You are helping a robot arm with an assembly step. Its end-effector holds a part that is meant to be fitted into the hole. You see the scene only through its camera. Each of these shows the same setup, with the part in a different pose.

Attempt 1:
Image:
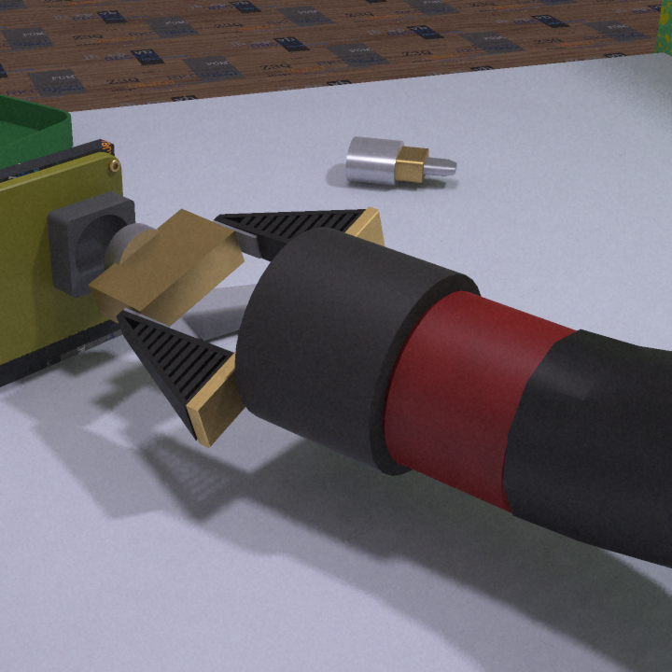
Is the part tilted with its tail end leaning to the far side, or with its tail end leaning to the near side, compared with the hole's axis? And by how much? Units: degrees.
0°

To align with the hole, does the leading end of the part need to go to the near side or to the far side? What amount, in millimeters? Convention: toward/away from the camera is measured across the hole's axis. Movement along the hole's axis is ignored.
3 mm to the near side
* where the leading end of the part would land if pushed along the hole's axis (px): (110, 246)
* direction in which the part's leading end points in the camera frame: [-0.73, -0.34, 0.59]

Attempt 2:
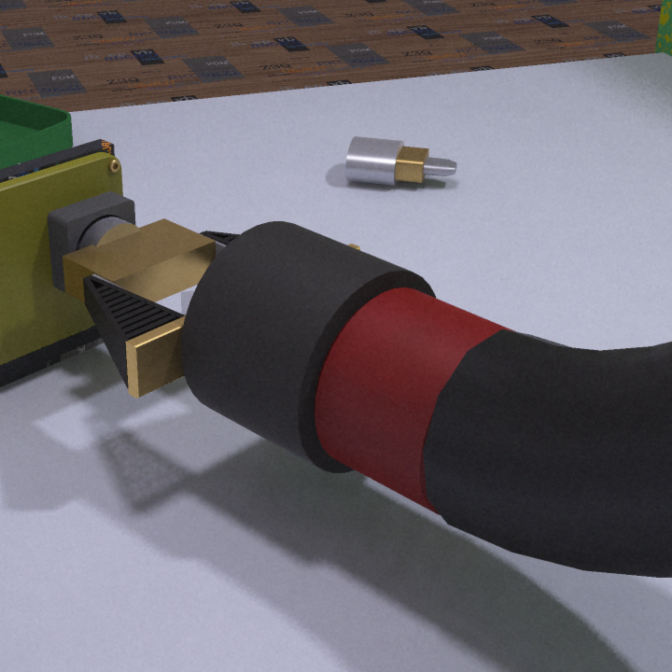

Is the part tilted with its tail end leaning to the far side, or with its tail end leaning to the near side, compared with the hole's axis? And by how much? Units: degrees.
0°

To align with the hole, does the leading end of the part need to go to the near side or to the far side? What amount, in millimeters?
0 mm
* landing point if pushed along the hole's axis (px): (103, 248)
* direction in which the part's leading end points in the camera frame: [-0.73, -0.34, 0.59]

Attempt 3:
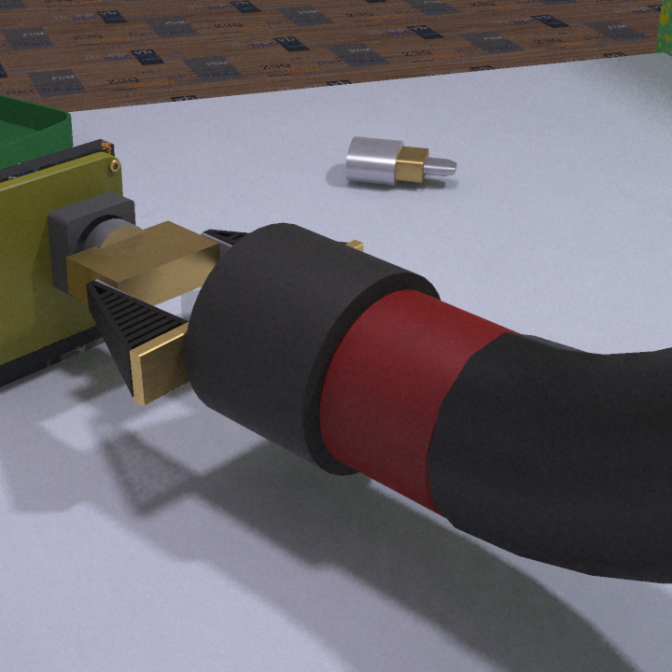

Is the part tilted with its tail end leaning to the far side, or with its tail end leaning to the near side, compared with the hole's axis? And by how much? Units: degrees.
0°

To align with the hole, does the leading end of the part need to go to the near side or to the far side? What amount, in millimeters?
0 mm
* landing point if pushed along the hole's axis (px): (104, 249)
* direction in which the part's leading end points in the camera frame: [-0.73, -0.34, 0.59]

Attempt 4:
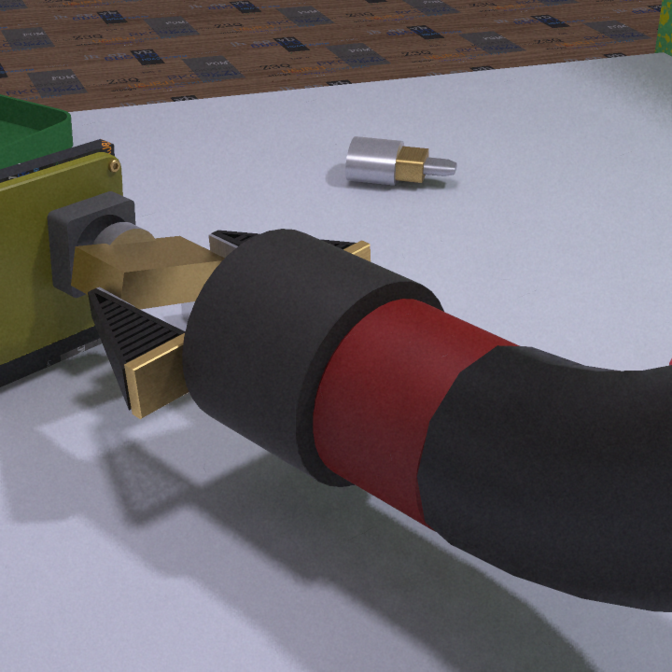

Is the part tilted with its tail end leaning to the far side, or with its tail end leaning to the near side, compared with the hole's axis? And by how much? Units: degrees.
2° to the near side

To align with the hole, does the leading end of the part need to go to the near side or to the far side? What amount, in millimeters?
0 mm
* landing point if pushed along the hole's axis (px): (103, 248)
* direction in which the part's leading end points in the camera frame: [-0.70, -0.35, 0.62]

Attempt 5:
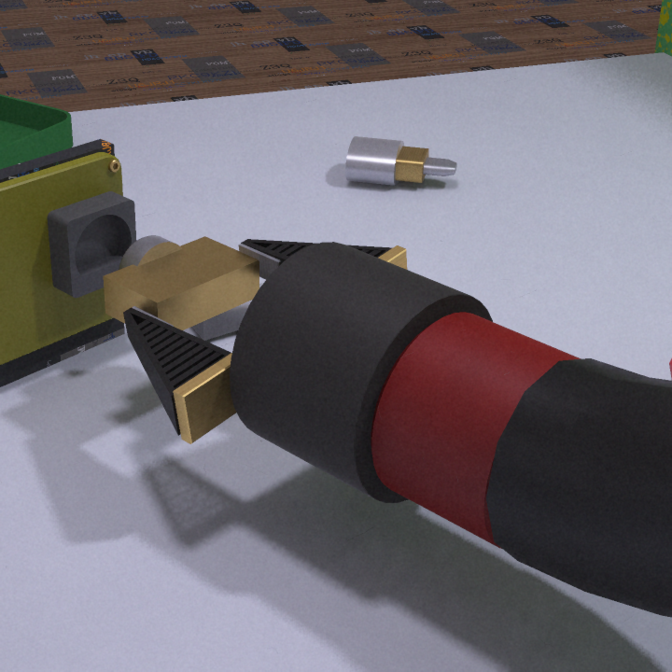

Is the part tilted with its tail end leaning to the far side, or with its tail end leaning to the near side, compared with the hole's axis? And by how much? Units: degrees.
0°

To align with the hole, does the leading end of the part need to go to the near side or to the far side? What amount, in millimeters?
0 mm
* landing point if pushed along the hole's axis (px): (103, 248)
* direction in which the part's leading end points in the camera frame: [-0.73, -0.34, 0.59]

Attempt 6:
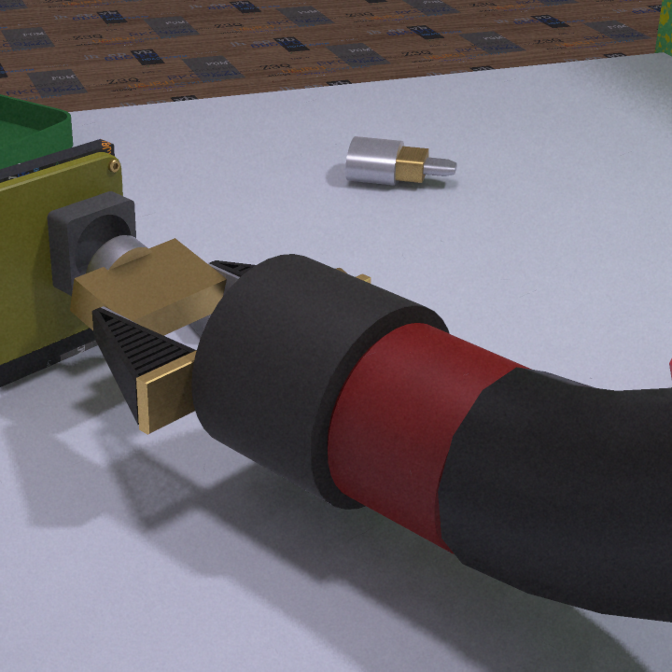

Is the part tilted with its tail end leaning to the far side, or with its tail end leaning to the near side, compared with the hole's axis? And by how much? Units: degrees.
11° to the far side

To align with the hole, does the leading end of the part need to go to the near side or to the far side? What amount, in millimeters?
3 mm to the far side
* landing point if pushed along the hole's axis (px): (95, 255)
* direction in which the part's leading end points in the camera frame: [-0.71, -0.56, 0.43]

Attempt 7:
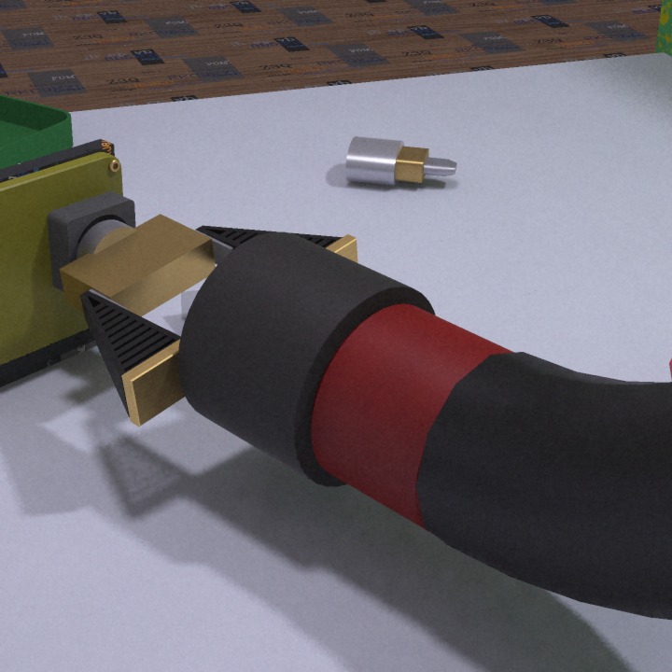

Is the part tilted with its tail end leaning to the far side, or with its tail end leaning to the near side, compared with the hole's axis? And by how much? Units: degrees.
1° to the far side

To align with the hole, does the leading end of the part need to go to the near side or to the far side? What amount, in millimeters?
2 mm to the far side
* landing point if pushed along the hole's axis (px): (100, 250)
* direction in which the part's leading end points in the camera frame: [-0.73, -0.37, 0.58]
